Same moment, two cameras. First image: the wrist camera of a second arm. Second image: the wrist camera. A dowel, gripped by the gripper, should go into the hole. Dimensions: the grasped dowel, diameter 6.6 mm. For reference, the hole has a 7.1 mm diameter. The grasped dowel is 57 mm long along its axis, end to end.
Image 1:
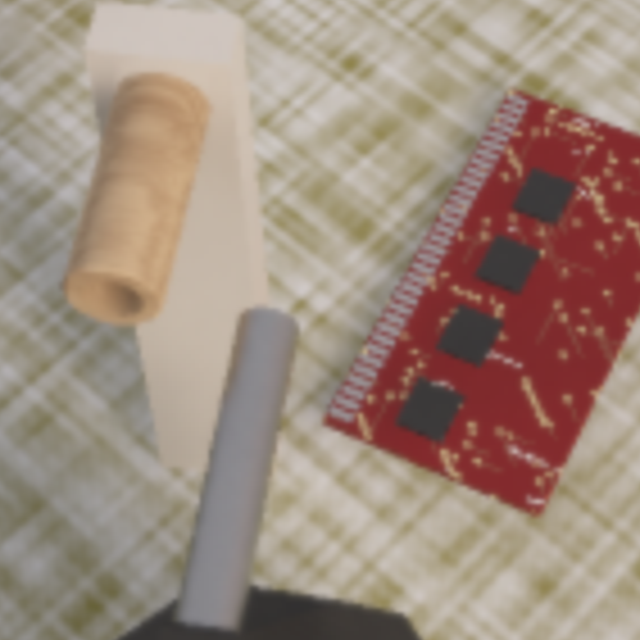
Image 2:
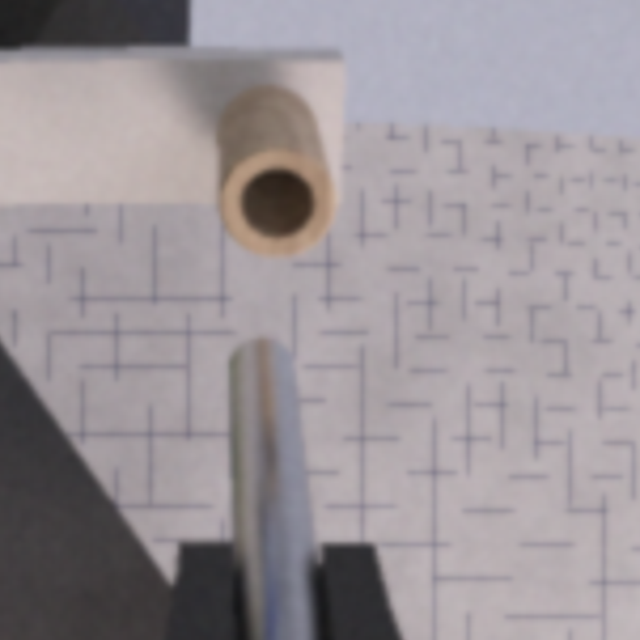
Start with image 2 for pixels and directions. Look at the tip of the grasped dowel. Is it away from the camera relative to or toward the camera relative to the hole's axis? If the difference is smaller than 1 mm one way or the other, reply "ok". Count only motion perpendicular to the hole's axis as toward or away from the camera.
away
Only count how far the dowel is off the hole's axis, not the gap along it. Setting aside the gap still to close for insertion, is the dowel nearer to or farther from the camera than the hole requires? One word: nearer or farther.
farther
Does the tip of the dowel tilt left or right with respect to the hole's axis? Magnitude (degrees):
0 degrees
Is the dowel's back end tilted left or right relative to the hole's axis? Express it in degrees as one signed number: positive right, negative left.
0
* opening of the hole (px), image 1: (111, 298)
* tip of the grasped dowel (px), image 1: (269, 324)
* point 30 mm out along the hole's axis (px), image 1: (44, 556)
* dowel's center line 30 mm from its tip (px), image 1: (215, 586)
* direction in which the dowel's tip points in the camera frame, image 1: [0.16, -0.76, 0.63]
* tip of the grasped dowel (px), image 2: (261, 368)
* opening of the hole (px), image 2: (277, 203)
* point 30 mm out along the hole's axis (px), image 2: (293, 323)
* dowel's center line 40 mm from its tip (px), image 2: (276, 590)
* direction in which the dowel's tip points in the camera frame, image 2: [0.02, -0.57, 0.82]
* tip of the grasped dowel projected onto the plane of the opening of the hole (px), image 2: (261, 368)
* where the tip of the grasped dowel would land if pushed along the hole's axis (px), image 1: (269, 323)
